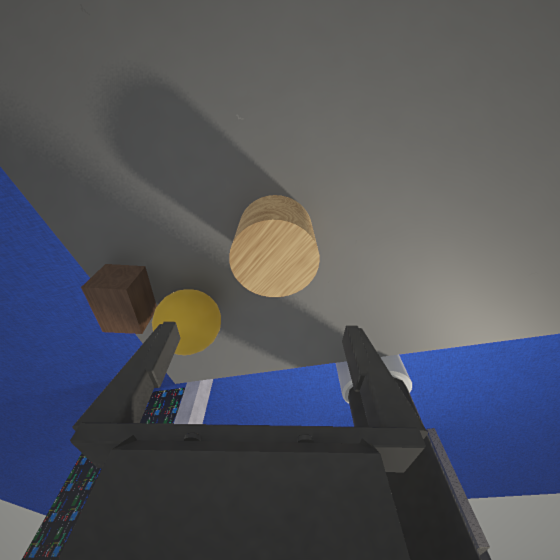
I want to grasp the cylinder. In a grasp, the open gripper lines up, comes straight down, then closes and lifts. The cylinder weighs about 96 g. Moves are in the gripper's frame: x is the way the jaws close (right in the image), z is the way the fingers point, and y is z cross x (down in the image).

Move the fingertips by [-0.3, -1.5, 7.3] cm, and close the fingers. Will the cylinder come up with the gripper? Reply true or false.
true

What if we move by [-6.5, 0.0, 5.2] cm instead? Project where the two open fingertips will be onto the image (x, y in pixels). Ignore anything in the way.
[106, 270] and [231, 273]

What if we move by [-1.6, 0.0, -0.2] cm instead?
[145, 333] and [313, 336]

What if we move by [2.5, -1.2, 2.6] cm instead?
[234, 281] and [381, 285]

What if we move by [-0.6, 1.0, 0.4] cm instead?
[172, 337] and [327, 340]

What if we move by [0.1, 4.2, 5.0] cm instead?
[213, 319] and [322, 322]

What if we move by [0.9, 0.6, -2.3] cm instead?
[184, 377] and [370, 380]

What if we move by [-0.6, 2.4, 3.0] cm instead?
[192, 320] and [319, 323]
